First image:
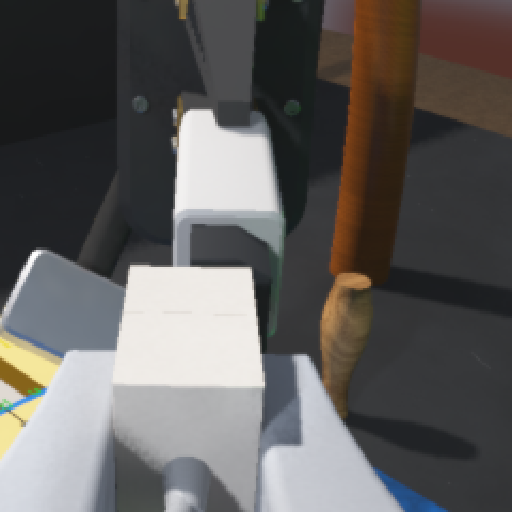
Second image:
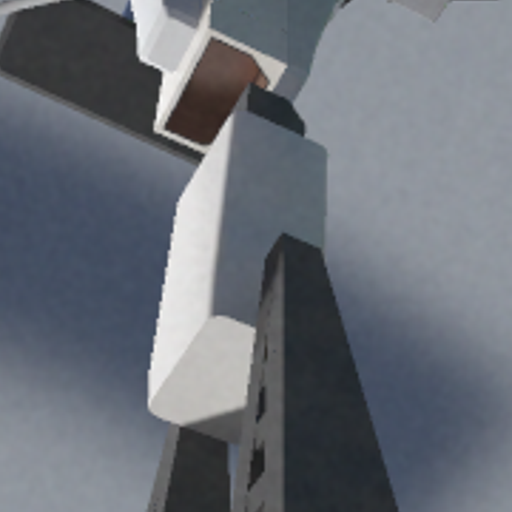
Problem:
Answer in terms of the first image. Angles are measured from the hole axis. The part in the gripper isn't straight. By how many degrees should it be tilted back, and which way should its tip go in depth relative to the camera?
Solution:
5°, tip toward the camera
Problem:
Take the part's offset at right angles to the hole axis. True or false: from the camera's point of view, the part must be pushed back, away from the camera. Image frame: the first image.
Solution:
False
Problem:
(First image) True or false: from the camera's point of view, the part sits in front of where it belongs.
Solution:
False
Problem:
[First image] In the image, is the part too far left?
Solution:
No
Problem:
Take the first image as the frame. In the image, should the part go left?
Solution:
Yes
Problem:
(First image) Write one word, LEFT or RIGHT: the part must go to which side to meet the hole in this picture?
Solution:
LEFT
